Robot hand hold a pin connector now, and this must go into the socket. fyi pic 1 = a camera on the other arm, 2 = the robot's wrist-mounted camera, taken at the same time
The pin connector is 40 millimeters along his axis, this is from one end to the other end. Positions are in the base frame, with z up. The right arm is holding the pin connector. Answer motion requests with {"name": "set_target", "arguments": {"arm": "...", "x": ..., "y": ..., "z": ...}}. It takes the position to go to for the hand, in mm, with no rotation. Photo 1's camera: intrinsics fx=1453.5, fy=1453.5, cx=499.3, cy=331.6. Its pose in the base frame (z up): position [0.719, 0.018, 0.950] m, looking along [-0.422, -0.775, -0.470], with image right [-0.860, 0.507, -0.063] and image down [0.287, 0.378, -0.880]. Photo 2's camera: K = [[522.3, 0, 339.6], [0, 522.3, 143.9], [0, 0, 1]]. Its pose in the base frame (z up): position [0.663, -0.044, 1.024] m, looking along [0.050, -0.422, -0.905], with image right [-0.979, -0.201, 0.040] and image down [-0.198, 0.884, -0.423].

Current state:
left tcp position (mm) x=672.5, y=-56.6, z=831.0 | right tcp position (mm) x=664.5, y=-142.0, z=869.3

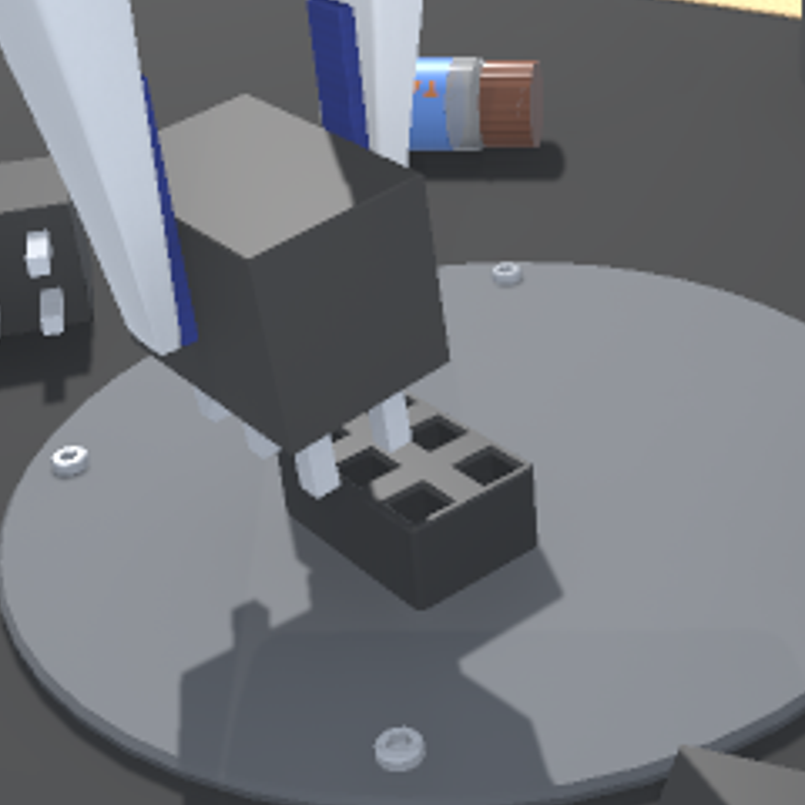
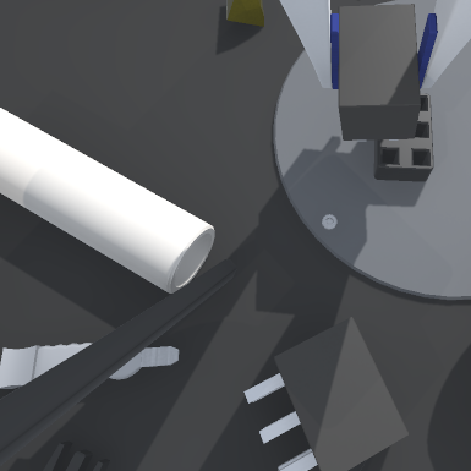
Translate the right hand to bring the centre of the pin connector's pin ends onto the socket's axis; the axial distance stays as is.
{"name": "set_target", "arguments": {"arm": "right", "x": 652.0, "y": -139.1, "z": 869.3}}
